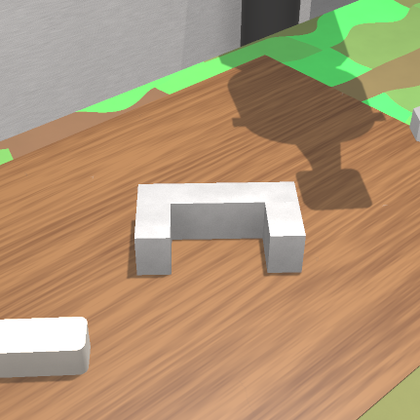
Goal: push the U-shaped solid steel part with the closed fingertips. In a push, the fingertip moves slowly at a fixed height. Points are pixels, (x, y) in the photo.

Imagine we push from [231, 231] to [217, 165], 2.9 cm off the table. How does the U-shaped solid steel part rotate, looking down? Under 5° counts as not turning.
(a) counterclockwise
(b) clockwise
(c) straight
a
